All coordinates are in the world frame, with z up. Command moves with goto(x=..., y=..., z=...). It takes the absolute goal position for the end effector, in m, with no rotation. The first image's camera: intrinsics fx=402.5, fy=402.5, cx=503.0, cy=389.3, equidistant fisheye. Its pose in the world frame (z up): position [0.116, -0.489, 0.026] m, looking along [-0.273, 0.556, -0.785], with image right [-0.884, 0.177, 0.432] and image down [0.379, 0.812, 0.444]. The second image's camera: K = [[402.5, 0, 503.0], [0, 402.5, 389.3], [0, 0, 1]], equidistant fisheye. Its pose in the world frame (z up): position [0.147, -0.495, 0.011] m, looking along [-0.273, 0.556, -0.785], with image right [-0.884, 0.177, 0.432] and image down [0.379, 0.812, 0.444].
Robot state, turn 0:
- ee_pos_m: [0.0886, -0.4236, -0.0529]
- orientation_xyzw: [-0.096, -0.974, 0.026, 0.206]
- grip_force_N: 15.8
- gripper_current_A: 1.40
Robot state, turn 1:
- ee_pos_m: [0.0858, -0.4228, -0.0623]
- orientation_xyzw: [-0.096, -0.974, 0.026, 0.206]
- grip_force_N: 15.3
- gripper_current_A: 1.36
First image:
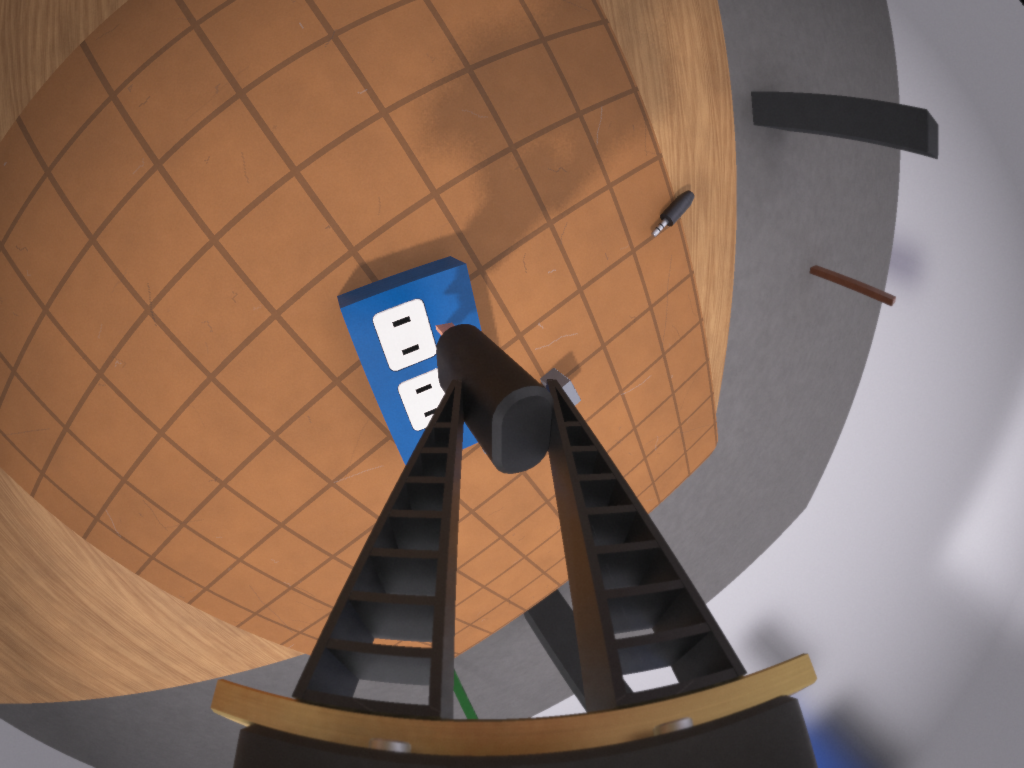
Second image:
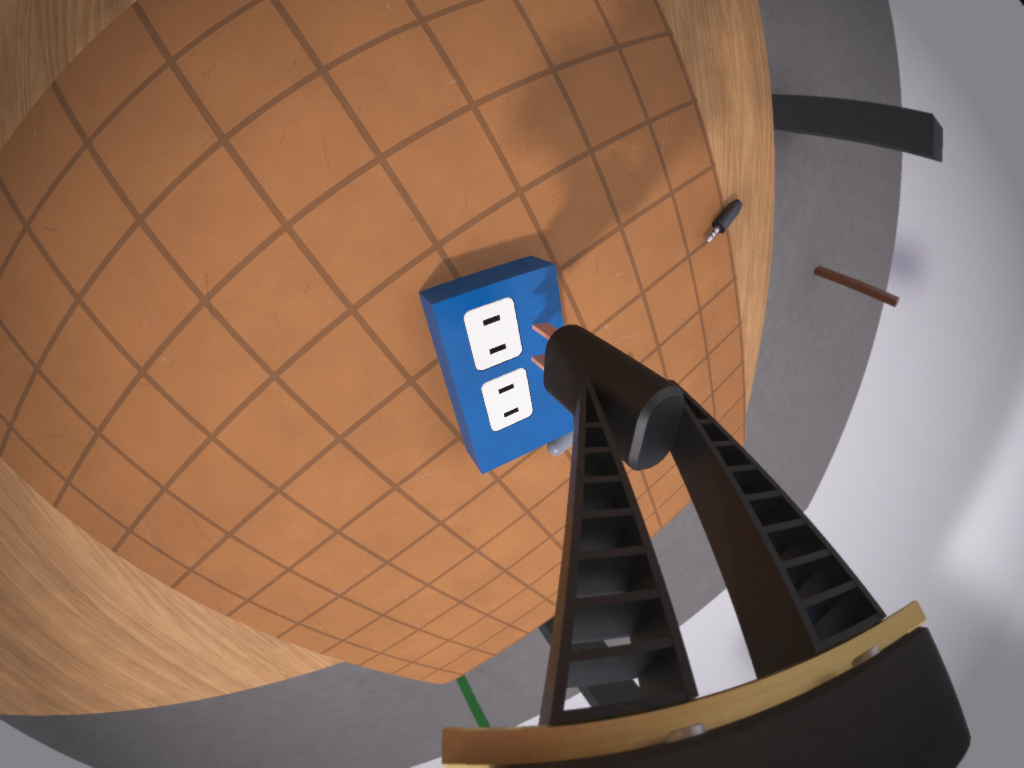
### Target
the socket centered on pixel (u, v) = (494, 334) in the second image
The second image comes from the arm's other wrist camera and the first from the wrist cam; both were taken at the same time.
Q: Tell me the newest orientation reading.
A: [-0.096, -0.974, 0.026, 0.206]
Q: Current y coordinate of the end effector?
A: -0.4228 m
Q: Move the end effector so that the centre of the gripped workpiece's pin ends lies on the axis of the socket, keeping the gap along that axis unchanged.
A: goto(x=0.0974, y=-0.4247, z=-0.0623)
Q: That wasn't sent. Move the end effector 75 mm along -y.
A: goto(x=0.0858, y=-0.4978, z=-0.0623)
